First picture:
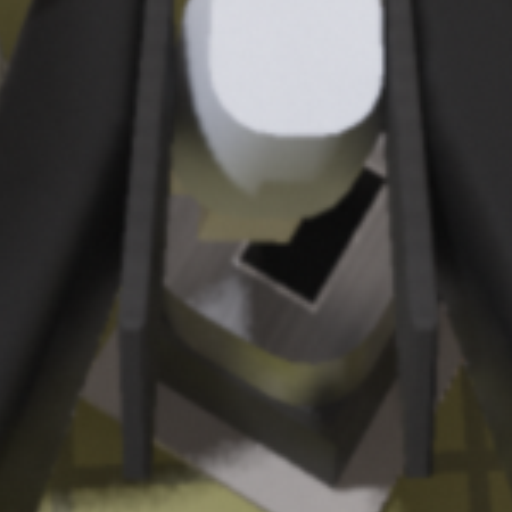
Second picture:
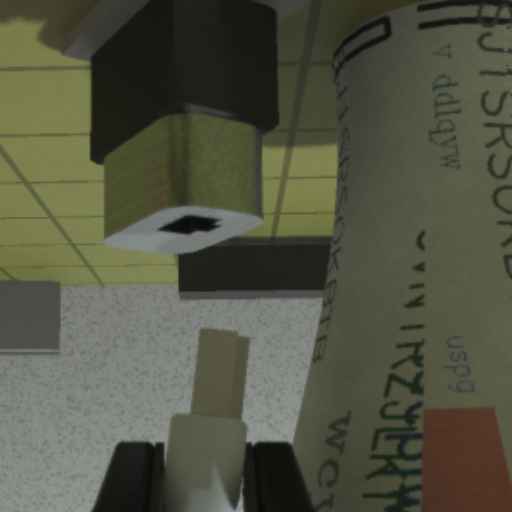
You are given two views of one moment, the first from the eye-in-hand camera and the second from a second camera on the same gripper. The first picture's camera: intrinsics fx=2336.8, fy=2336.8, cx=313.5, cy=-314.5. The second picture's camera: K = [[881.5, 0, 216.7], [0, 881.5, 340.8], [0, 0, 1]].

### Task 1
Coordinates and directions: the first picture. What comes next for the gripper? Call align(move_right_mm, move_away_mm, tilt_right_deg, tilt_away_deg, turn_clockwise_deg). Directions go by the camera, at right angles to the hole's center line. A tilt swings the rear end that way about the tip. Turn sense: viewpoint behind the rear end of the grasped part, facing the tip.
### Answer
align(5.3, 1.4, -7, 4, 31)
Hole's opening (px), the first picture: (313, 219)
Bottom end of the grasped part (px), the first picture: (243, 163)
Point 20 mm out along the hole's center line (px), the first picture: (314, 145)
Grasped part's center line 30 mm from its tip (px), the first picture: (289, 55)
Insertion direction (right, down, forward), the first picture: [0.00, 0.48, 0.88]
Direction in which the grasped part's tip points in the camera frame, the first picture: [-0.12, 0.41, 0.90]
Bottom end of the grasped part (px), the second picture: (218, 336)
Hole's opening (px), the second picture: (187, 224)
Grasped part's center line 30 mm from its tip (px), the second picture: (199, 507)
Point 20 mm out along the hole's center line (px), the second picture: (188, 333)
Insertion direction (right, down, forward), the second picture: [-0.01, -0.99, 0.13]
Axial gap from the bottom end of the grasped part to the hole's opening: 21 mm
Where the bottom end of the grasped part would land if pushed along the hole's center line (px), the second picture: (217, 222)
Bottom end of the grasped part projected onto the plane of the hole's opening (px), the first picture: (249, 238)

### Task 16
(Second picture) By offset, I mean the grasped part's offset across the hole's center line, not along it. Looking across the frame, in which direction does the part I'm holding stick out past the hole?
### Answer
To the right.

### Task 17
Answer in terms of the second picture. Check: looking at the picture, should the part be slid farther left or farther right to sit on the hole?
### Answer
Farther left
